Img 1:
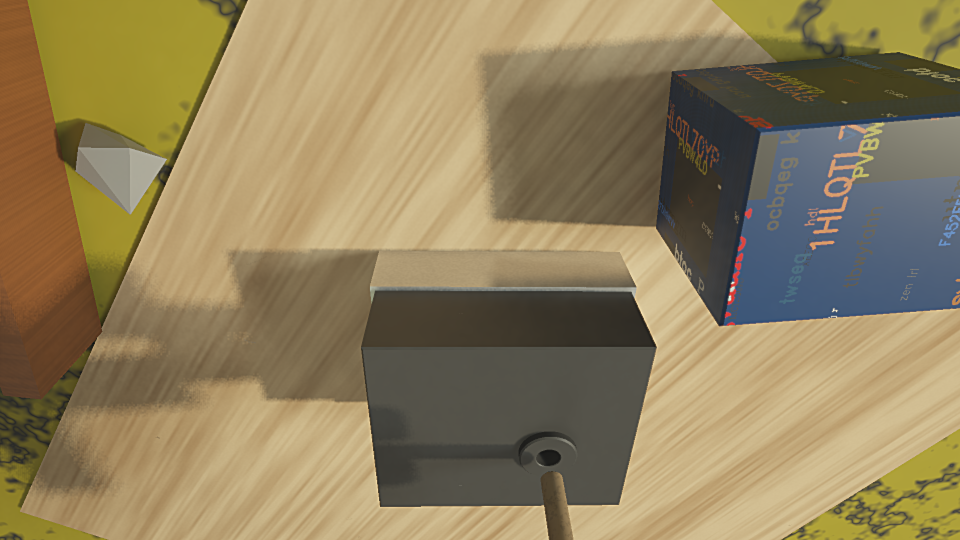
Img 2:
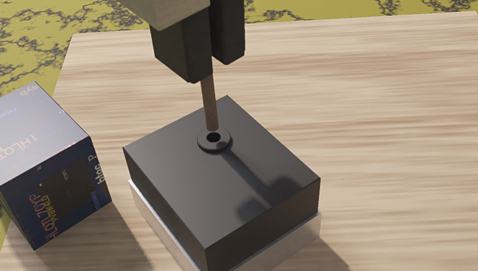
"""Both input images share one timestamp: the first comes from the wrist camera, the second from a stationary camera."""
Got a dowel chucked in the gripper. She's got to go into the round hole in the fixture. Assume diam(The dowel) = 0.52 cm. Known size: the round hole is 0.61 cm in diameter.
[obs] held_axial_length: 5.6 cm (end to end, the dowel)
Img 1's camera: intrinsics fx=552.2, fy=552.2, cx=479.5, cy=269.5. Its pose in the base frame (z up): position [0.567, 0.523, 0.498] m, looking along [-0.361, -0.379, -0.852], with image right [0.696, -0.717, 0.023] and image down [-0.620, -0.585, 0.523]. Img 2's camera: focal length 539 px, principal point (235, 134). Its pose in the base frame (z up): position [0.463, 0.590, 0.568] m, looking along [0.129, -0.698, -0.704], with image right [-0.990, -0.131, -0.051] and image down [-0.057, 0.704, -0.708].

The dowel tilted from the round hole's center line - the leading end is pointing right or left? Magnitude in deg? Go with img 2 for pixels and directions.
0°
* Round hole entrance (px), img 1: (548, 458)
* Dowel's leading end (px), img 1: (551, 476)
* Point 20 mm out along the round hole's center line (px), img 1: (560, 534)
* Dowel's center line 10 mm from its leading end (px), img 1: (557, 514)
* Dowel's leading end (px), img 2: (212, 128)
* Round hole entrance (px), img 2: (213, 137)
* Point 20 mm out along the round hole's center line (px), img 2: (209, 101)
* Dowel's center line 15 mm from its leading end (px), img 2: (209, 101)
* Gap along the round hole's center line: 5.4 mm
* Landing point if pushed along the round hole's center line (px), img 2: (213, 137)
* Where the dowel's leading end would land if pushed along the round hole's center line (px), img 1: (548, 458)
